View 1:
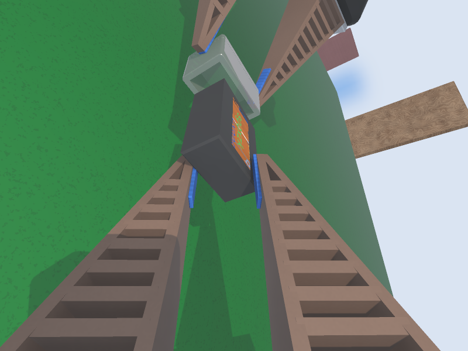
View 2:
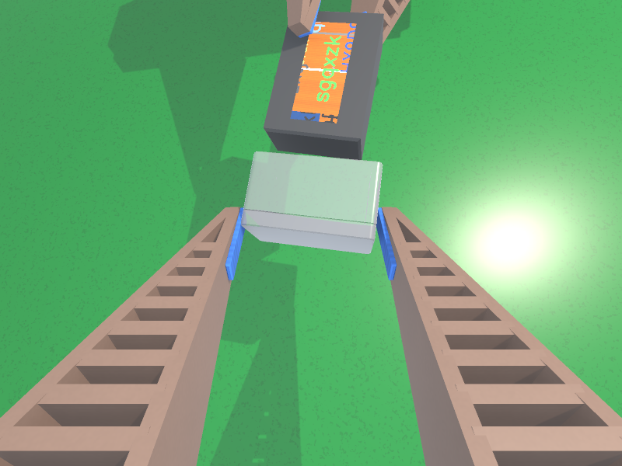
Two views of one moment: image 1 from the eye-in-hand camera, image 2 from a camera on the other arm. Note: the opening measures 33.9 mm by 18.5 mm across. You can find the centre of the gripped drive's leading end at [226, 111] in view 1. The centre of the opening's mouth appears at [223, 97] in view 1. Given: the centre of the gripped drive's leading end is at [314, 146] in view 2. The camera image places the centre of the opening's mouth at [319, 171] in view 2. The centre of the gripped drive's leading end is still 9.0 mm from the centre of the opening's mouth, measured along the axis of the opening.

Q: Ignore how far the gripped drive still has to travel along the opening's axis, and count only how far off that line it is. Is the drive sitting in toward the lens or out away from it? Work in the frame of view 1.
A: out
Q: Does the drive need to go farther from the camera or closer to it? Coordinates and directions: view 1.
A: Closer to the camera, by 2.5 mm.
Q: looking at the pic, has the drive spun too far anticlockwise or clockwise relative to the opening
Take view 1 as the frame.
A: clockwise
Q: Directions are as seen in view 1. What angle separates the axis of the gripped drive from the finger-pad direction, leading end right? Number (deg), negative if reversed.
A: 1
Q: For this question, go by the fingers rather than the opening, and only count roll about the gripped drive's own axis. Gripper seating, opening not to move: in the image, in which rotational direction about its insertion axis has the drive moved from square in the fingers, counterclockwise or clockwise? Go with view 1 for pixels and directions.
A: Counterclockwise
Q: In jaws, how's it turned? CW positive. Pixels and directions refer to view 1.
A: -31°
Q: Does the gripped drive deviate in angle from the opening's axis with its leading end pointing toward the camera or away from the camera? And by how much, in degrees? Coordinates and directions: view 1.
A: 4 degrees away
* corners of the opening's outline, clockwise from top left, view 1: [189, 80], [219, 61], [253, 112], [226, 126]
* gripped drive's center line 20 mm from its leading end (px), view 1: [224, 134]
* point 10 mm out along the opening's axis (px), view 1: [222, 108]
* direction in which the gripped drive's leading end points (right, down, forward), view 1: [0.01, -0.70, 0.72]
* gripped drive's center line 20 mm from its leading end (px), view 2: [325, 94]
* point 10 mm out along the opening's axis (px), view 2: [323, 144]
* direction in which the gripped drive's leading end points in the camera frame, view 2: [-0.20, 0.97, -0.16]
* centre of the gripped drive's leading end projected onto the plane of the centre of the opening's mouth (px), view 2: [310, 170]
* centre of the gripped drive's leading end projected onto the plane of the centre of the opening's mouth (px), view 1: [226, 101]
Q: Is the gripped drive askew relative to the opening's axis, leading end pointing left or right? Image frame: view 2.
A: left
